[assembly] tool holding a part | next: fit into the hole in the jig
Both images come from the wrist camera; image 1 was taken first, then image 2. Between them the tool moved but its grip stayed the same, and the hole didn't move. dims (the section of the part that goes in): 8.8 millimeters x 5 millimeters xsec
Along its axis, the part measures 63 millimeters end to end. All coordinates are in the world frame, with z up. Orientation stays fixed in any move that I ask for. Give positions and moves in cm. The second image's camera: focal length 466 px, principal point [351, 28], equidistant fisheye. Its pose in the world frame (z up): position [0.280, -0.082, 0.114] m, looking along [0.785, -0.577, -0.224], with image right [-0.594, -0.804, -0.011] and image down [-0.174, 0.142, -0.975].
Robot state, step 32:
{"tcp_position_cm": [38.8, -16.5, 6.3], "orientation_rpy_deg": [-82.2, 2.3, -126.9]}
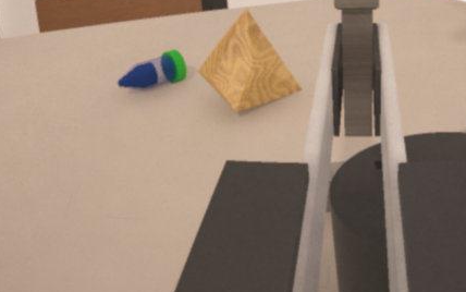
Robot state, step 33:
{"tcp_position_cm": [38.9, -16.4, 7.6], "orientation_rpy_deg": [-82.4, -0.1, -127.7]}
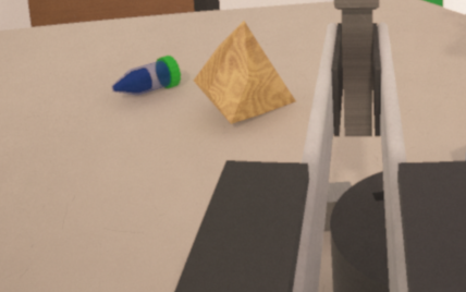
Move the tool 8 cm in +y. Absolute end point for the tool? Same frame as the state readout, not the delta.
[38.9, -8.4, 7.6]
